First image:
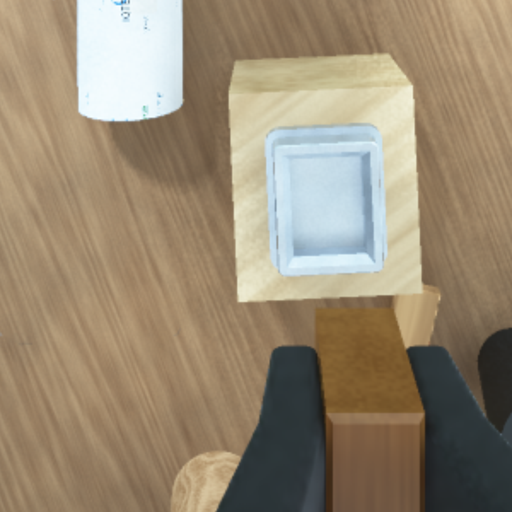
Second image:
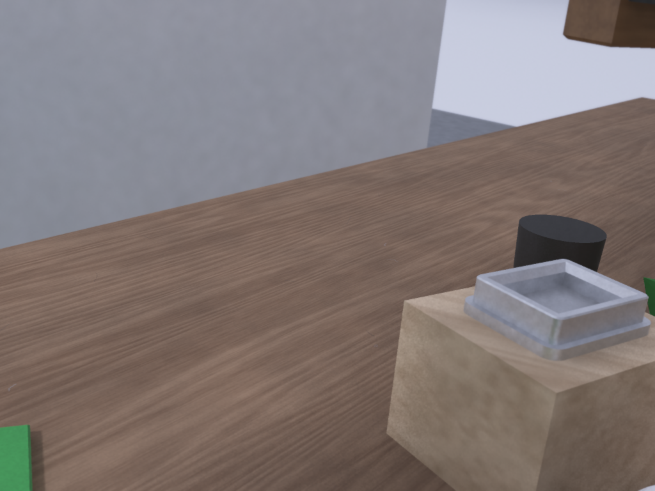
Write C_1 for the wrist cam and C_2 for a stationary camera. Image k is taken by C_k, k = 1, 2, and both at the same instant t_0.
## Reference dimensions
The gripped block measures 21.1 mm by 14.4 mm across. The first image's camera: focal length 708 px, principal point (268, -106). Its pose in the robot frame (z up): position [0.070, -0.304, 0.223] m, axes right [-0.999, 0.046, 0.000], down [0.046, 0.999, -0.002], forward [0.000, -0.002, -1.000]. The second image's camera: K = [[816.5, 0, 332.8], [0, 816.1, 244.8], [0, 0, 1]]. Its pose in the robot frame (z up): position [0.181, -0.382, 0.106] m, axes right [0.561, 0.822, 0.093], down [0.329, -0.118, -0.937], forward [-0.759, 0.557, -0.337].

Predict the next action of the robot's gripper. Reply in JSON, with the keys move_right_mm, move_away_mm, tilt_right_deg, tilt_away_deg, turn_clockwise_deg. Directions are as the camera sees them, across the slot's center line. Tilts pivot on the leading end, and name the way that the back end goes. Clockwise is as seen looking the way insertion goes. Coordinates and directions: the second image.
{"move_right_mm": -1.1, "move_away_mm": -0.5, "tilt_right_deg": 0, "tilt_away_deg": 0, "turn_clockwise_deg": -3}
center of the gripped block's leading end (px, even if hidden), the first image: (353, 362)
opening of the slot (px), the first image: (328, 209)
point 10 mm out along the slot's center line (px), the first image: (331, 226)
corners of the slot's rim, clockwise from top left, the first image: (289, 162), (363, 158), (367, 257), (293, 260)
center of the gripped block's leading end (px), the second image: (616, 44)
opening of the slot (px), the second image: (562, 285)
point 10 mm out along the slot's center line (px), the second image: (569, 249)
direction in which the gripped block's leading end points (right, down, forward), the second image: [-0.09, 0.94, 0.34]
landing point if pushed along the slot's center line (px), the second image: (566, 285)
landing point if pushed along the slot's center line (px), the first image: (326, 213)
